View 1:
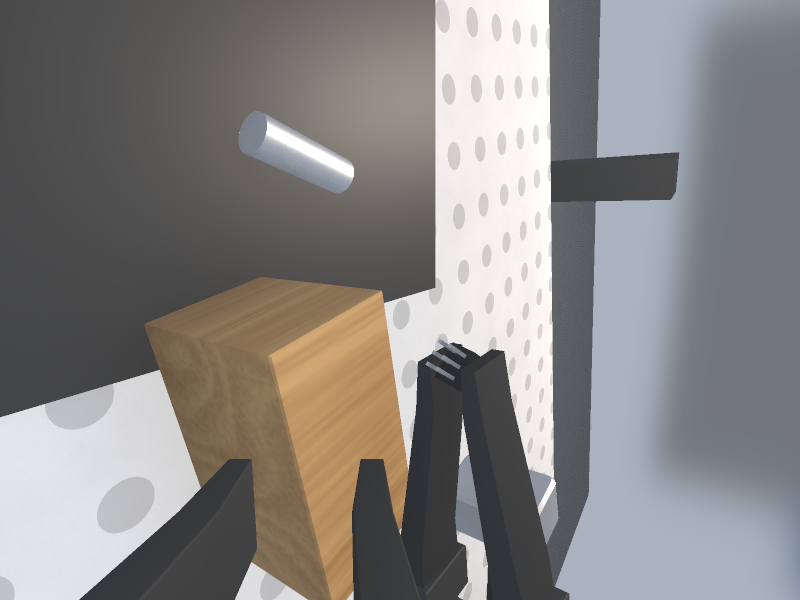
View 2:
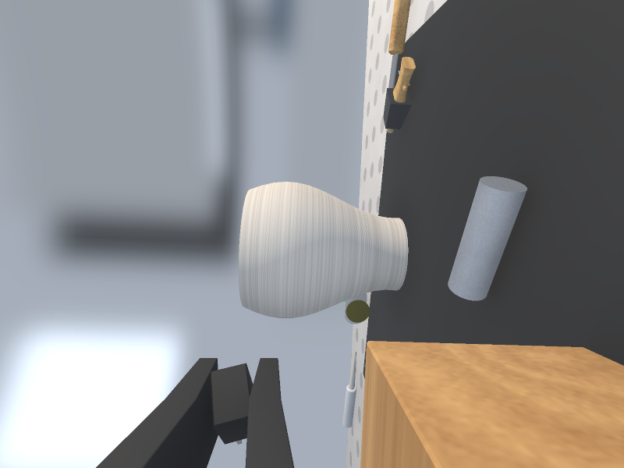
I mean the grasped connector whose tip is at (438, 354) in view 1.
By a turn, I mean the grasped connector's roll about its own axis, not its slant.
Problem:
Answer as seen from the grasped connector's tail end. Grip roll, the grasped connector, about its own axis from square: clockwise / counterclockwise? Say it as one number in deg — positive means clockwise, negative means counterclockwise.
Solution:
-14
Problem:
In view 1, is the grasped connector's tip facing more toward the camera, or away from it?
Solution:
Toward
